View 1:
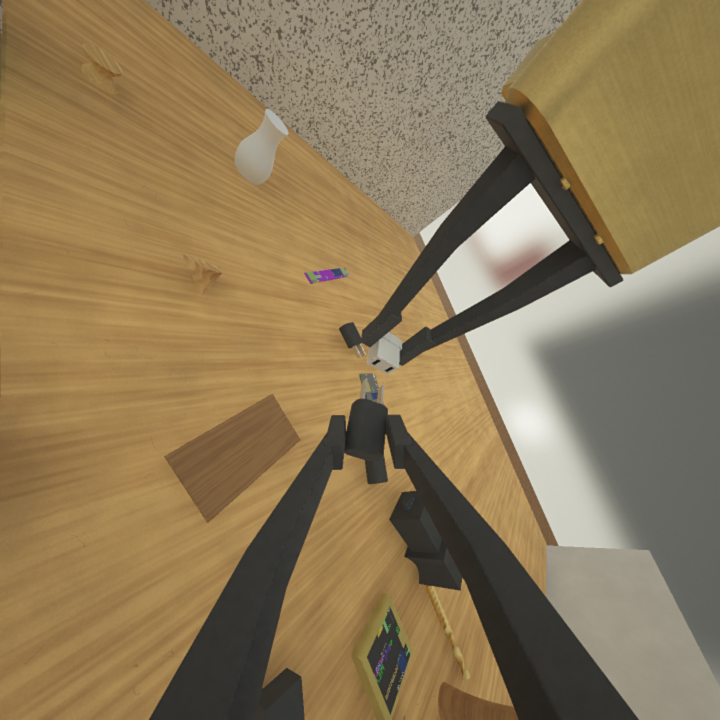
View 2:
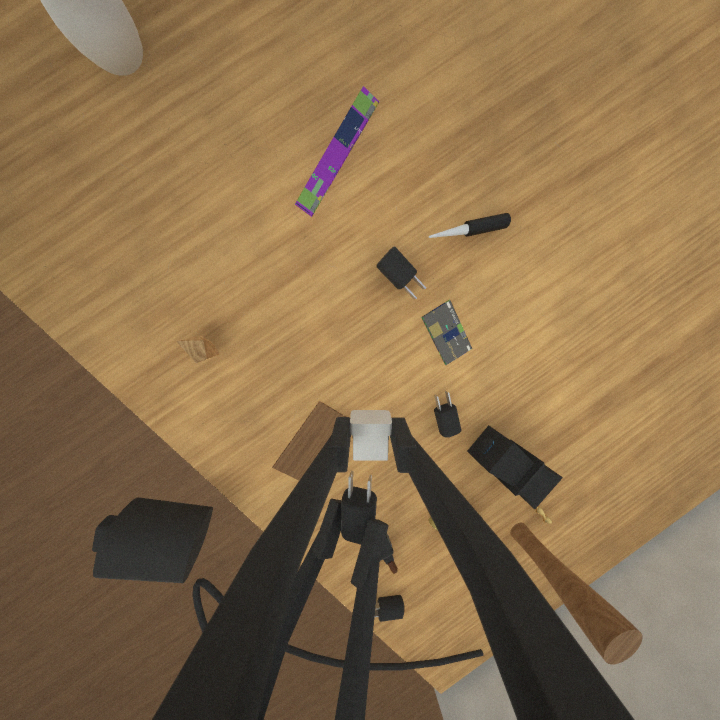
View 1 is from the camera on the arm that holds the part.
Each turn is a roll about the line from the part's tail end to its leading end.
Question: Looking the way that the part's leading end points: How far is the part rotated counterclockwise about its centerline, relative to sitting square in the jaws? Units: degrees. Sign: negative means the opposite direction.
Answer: -23
